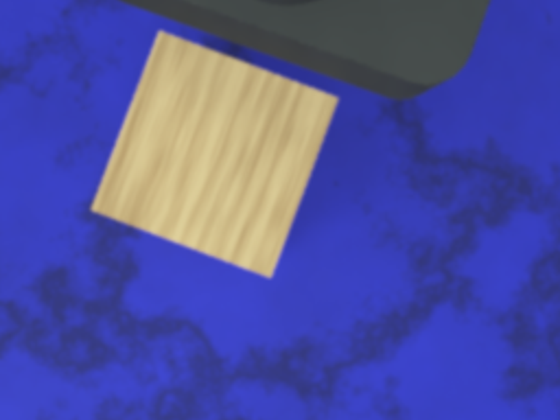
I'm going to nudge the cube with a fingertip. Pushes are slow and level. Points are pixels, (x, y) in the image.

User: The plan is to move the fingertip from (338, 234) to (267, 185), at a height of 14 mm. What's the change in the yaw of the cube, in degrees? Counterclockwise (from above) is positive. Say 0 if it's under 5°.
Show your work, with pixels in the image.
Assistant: In the image, it goes mostly left.
The center of mass is at (222, 155).
The push's line passes through the center of mass.
Pushing left, through the center of mass, slides it with almost no turn.
Answer: 0
